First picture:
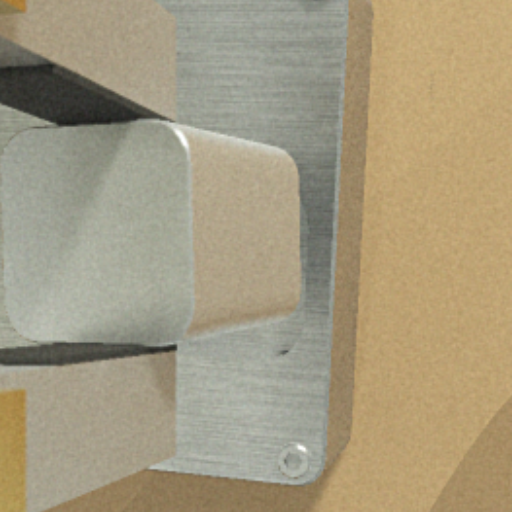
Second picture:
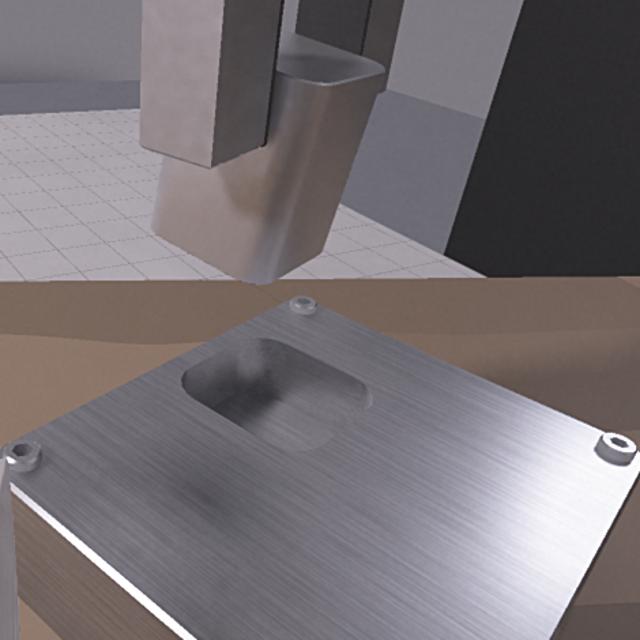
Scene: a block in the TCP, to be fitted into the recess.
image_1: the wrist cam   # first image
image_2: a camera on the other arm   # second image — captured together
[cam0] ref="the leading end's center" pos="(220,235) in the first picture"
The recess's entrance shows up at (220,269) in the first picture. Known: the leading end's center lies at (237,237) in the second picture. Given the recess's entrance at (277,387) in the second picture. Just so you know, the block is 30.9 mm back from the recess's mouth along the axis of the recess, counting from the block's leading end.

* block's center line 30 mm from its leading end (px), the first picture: (108,235)
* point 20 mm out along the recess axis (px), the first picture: (180,275)
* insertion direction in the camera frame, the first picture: [0.22, -0.08, 0.97]
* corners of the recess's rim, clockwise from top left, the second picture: (164,381), (259,330), (387,393), (300,463)
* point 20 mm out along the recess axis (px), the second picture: (295,300)
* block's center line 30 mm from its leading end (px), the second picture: (281,72)
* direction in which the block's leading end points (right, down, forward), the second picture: [-0.17, 0.81, 0.57]
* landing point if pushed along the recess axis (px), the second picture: (215,377)
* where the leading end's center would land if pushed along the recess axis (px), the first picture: (276,234)
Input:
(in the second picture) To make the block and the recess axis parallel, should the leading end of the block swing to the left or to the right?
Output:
right
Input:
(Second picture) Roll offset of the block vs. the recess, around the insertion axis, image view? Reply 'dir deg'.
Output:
ccw 3.9
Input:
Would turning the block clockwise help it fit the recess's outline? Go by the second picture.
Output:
Yes.
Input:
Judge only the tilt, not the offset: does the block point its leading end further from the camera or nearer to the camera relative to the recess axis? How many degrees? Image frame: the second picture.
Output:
further, 3.9 degrees
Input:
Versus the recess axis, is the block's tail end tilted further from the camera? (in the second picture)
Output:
no
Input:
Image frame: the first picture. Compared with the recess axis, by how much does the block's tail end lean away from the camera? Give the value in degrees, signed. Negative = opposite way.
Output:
6.9
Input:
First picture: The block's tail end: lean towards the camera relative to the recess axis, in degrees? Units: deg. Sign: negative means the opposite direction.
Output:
-6.9
